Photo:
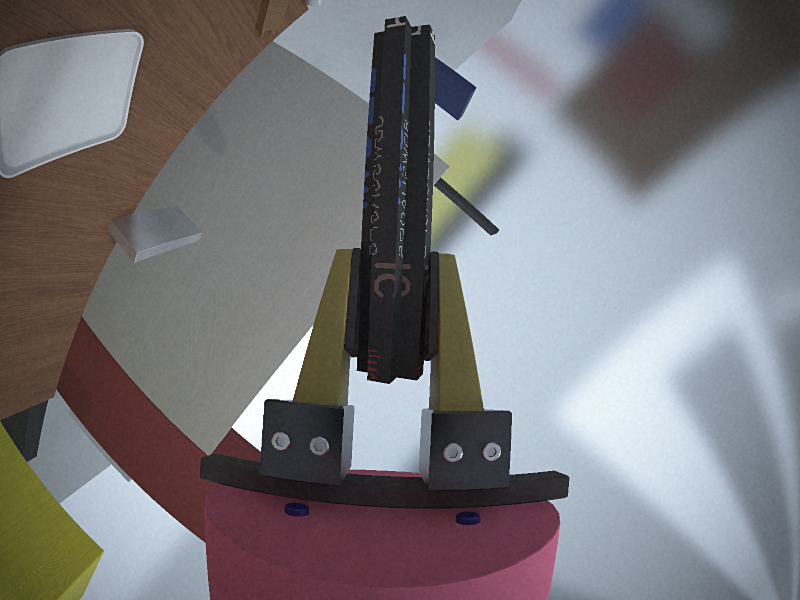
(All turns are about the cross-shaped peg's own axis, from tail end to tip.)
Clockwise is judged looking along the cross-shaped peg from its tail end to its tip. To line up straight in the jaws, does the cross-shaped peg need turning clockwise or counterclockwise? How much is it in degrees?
clockwise, 19 deg
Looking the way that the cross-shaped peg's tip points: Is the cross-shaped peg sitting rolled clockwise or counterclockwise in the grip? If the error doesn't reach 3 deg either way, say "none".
counterclockwise
